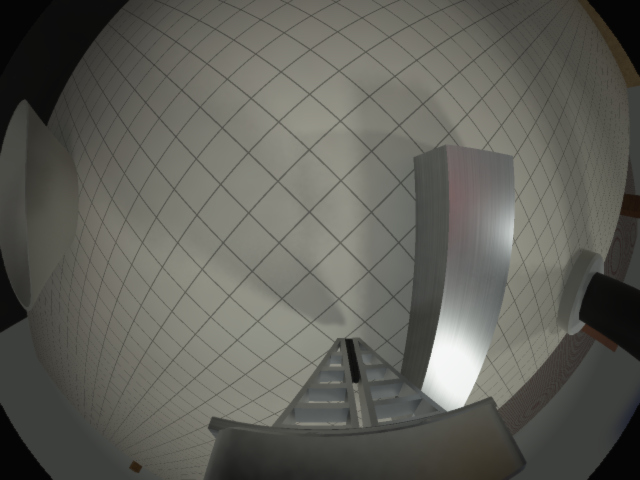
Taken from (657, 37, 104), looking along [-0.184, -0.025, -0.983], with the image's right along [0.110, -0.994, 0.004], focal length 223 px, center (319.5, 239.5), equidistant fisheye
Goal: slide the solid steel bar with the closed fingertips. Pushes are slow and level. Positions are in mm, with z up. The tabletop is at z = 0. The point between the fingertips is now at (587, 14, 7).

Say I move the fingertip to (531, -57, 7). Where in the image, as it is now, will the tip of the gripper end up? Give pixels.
(428, 398)

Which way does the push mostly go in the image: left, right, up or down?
right

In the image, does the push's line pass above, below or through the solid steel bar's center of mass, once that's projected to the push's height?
Below it

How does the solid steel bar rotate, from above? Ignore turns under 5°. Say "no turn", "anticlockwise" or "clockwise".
anticlockwise

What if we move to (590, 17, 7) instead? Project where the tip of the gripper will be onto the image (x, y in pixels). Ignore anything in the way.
(344, 335)

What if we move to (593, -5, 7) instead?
(385, 332)
